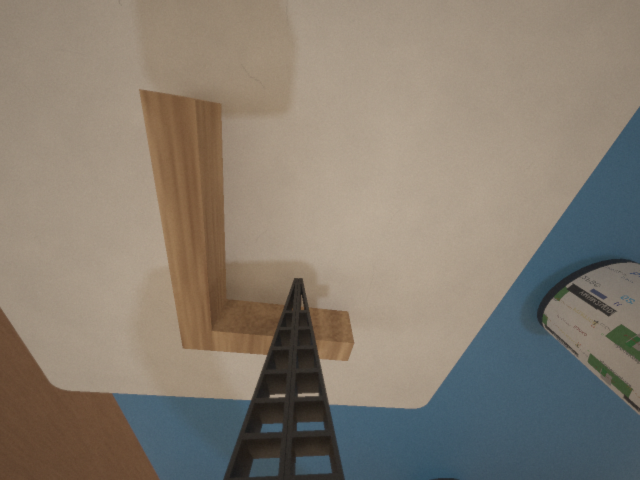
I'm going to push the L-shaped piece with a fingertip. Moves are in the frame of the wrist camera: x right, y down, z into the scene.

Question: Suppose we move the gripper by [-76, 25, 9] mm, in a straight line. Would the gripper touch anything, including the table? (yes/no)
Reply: yes

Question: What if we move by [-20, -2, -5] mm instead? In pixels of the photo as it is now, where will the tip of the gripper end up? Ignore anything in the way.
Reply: [266, 283]

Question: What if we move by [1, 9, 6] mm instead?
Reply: [301, 295]
